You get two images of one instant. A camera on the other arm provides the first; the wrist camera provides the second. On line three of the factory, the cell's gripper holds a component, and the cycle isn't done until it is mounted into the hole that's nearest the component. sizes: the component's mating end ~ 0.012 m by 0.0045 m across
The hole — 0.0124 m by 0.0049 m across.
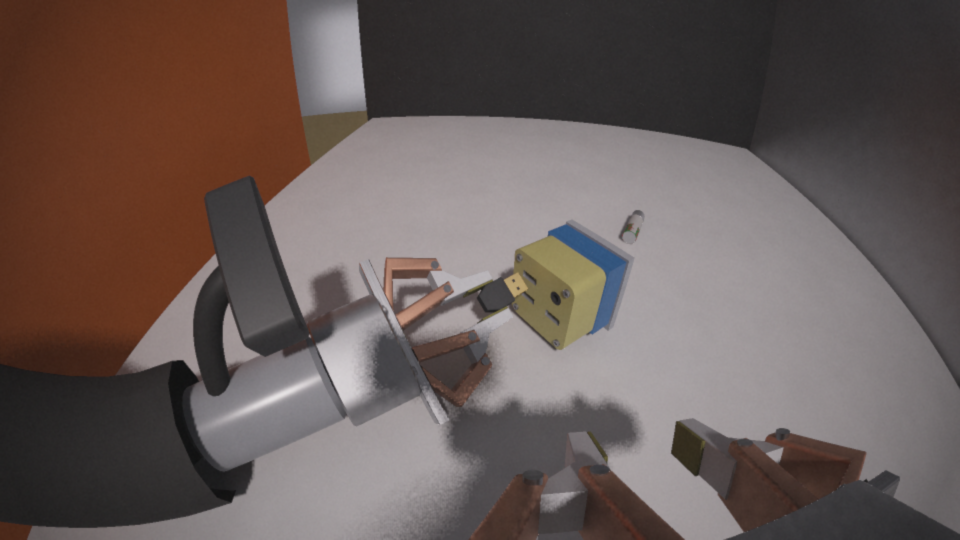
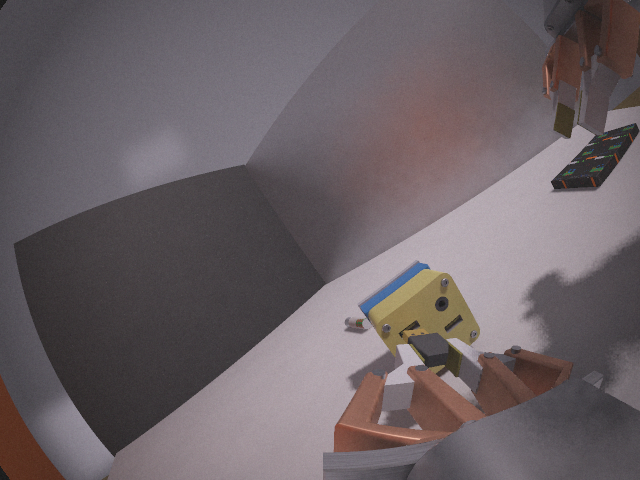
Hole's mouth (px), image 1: [529, 277]
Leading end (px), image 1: [522, 281]
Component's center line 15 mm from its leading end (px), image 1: [502, 292]
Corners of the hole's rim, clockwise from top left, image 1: [523, 269], [536, 279], [536, 286], [522, 275]
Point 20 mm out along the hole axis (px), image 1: [503, 290]
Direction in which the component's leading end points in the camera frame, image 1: [0.82, -0.43, 0.37]
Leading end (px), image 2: [413, 333]
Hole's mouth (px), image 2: [409, 329]
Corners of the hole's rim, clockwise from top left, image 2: [398, 333], [416, 319], [420, 326], [402, 339]
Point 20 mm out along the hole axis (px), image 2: [422, 342]
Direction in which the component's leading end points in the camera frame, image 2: [-0.05, -0.06, 1.00]
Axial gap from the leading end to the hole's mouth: 6.0 mm
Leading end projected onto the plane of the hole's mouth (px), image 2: [409, 329]
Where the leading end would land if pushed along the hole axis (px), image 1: [529, 277]
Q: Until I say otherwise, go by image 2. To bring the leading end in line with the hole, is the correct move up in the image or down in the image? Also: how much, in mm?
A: 0.0 mm
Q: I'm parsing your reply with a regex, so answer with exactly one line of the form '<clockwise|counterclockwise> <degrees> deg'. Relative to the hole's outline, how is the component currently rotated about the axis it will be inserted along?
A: clockwise 35 deg
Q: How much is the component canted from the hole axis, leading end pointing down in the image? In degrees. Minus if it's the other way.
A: -5
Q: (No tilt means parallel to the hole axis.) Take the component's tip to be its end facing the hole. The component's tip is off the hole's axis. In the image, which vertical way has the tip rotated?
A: Up
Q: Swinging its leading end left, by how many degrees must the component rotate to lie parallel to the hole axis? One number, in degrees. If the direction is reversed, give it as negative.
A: -3
